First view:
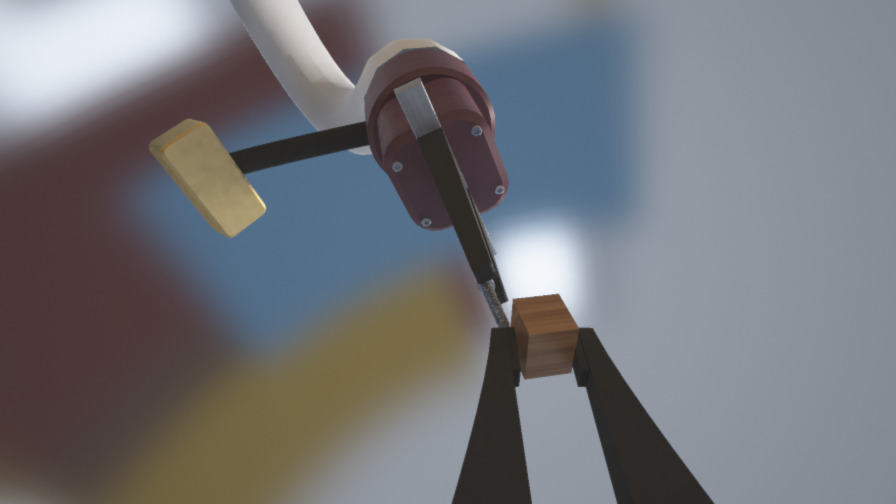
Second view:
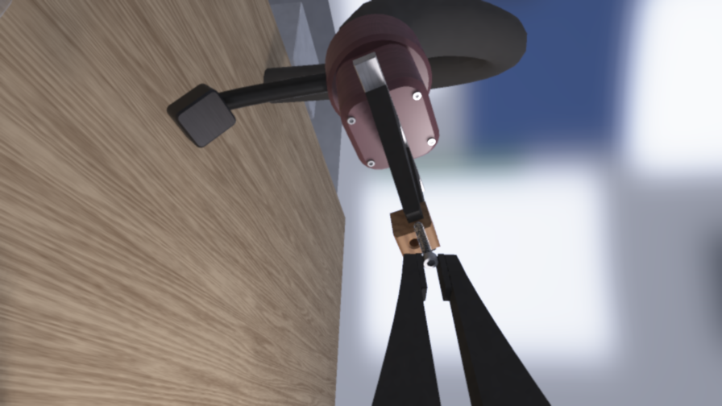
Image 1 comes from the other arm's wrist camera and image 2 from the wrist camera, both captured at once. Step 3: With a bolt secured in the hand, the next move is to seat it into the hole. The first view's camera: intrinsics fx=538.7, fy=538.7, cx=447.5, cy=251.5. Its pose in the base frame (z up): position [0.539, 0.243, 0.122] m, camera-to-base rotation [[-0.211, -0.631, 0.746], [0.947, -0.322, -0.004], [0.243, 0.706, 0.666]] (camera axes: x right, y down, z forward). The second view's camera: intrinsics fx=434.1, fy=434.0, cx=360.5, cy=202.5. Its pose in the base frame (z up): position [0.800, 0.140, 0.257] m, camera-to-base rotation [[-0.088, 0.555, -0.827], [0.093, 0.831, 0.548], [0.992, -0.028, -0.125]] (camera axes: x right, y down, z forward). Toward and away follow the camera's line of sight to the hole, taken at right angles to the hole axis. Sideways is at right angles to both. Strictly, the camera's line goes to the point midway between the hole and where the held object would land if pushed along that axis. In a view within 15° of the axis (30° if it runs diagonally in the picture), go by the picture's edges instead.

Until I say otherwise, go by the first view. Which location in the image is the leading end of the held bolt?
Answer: [504, 325]
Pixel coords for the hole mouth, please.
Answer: [532, 312]
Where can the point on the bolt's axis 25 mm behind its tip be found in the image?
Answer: [484, 283]
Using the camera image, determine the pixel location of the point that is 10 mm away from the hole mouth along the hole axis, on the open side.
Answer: [523, 293]
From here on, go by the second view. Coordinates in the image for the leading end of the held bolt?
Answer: [417, 225]
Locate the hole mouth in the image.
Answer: [414, 243]
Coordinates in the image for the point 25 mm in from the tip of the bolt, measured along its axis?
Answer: [430, 262]
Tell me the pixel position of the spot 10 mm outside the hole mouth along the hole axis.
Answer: [418, 258]
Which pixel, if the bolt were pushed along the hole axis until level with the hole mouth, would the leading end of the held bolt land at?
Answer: [417, 225]
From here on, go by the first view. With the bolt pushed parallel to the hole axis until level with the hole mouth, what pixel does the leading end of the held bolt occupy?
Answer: [504, 326]
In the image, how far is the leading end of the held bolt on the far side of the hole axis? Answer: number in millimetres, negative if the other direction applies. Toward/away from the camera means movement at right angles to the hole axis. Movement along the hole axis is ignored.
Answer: 0.4
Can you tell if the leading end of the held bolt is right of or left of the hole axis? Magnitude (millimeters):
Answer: left, 10.1 mm
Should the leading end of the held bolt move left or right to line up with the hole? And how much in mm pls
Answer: right, 10.1 mm
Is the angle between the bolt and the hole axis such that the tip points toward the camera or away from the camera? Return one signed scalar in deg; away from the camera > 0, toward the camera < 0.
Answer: -3
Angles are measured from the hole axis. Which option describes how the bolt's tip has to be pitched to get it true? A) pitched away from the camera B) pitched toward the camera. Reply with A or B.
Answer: A
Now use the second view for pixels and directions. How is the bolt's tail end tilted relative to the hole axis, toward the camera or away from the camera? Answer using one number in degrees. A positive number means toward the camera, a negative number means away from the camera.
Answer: 1
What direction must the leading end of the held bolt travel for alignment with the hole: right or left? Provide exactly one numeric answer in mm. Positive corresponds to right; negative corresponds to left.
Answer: -3.1
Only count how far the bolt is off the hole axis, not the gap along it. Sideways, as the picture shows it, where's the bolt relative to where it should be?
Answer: Too far right
